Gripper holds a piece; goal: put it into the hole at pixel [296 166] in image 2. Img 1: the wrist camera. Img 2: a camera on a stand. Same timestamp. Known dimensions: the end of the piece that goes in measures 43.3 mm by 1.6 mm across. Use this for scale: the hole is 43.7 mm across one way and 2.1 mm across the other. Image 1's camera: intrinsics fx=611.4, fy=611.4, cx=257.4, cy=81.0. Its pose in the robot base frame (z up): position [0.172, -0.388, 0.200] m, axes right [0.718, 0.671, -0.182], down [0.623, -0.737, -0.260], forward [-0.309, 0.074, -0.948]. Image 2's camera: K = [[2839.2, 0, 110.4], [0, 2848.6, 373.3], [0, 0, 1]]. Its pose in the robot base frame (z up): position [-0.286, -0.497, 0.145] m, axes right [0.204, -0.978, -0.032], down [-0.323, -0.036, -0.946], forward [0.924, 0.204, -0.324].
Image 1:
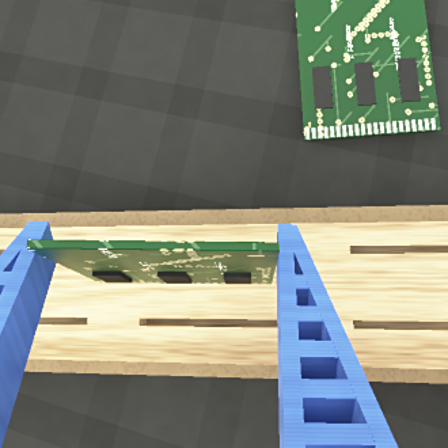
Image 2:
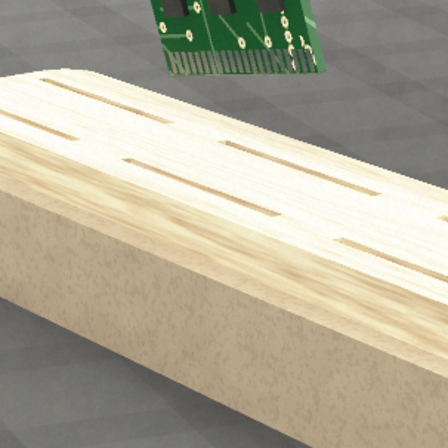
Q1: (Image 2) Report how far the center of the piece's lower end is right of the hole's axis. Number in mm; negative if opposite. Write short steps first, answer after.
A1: Leading end at (245, 73), hole at (296, 166)
Gap along the axis ≈ 17.6 mm
Pushed straight in, it lands at (247, 183)
Its miss has a component of 49.3 px left
Scale that way ≈ 6.27 px/mm
Offset = 49.3 / 6.27 = 7.9 mm
Answer: -7.9

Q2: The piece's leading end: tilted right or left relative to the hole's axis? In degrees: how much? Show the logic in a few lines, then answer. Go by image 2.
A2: Leading end at (245, 73)
10 mm back along its center line: (229, 11)
If it were straight, that would be at (244, 10)
The difference has a component of 14.8 px left
At about 6.45 px/mm, that's 14.8 / 6.45 = 2.3 mm
Its rear end leans asin(2.3 / 10) = 13° that way, so its leading end points right
Answer: 13 deg right

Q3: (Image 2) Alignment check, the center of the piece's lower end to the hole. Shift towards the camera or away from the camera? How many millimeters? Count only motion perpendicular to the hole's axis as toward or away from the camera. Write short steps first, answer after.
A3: Image 2: leading end at (245, 73), hole at (296, 166)
Image 1: leading end at (185, 280), hole at (215, 323)
Let g be the gap along the axis, d the offset away from image 2's camera, and s the offset to the right in image 2
s ≈ -7.9 mm
In image 2 it looks 14.6 mm out along the axis: 0.97 g + 0.26 d = 14.6
In image 1 it looks -12.2 mm across the axis (down is positive): 0.85 d + 0.53 s = -12.2
Solving: g = 17.6 mm, d = -9.4 mm
Answer: 9.4 mm away

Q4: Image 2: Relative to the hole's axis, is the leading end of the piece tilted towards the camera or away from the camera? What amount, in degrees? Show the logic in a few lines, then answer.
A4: If it were straight, the piece would be seen about 77° from end-on
It's seen about 81° from end-on
Its rear end leans 81 - 77 = 4° away from the camera, so its leading end points towards the camera
Answer: 4 deg towards

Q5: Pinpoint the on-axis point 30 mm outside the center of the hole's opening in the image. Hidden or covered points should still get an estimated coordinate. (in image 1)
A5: (182, 338)

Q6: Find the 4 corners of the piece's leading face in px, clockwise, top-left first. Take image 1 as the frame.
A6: (100, 276), (270, 278), (270, 284), (100, 282)

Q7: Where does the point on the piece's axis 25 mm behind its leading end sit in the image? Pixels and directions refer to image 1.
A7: (173, 267)

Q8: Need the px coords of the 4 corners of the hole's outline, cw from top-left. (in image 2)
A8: (215, 141), (225, 139), (383, 194), (372, 196)

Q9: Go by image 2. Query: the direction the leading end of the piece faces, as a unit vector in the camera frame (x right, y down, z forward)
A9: [0.26, 0.94, 0.24]

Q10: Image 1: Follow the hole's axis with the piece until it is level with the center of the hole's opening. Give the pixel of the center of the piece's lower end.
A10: (204, 277)
